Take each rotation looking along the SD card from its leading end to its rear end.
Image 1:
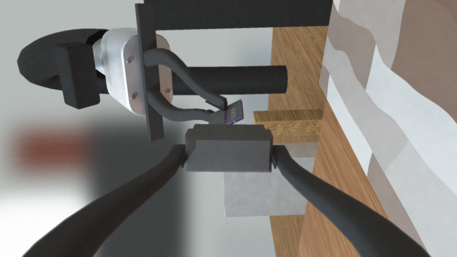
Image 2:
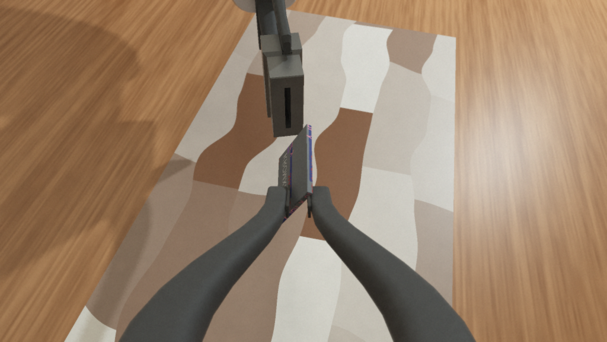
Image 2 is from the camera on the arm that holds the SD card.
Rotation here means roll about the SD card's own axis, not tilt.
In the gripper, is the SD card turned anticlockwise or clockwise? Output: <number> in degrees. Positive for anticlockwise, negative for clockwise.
28
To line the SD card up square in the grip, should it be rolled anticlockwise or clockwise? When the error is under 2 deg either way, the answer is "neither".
Clockwise
